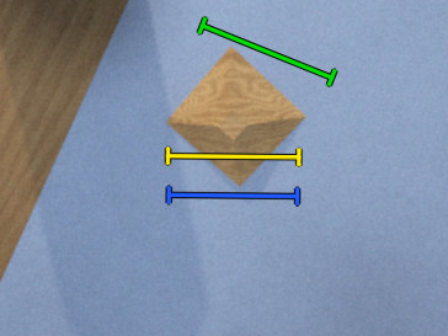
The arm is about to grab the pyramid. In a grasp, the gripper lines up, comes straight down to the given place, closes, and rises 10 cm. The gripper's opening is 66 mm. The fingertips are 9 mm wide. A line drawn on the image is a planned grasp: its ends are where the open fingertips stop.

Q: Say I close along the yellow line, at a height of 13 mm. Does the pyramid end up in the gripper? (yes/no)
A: no
